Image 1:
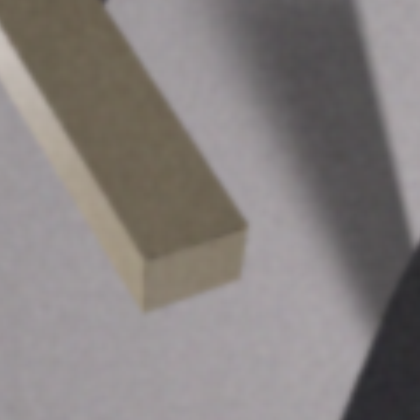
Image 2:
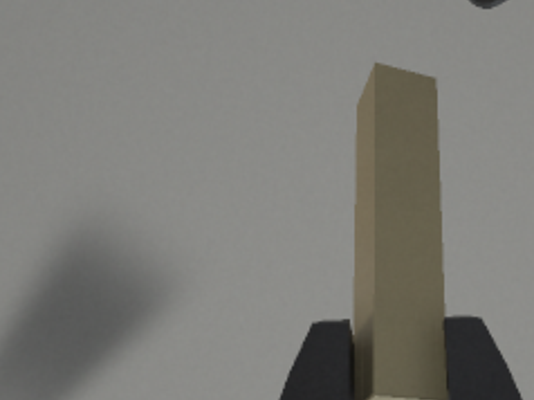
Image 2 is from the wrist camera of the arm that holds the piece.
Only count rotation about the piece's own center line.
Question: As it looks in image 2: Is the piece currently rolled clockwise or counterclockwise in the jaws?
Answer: Clockwise
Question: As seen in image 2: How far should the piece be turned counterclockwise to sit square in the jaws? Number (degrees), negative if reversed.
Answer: 20.2
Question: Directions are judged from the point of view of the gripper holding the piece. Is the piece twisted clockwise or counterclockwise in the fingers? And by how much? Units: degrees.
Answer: Clockwise, 20.2°
